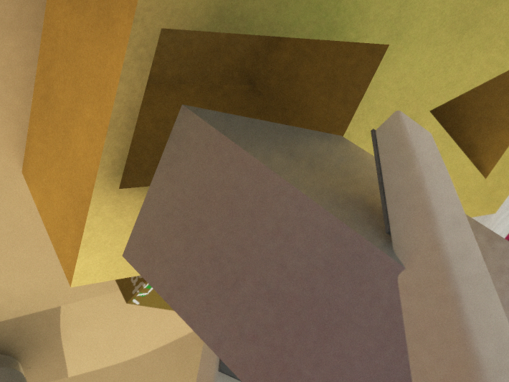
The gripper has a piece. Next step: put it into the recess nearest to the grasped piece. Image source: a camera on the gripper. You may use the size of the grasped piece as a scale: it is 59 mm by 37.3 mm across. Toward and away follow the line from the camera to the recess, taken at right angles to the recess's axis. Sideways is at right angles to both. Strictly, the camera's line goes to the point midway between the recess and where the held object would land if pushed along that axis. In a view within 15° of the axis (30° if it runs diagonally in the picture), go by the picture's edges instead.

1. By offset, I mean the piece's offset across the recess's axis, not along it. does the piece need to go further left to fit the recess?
no

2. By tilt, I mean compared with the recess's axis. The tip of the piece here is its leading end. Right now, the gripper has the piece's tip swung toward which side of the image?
Left

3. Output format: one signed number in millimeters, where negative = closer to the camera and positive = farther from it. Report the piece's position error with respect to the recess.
10.8

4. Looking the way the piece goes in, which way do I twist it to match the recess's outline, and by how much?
Counterclockwise, 14°

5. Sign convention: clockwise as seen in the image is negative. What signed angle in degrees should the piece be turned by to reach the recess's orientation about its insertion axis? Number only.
14

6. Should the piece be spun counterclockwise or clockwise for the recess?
Counterclockwise
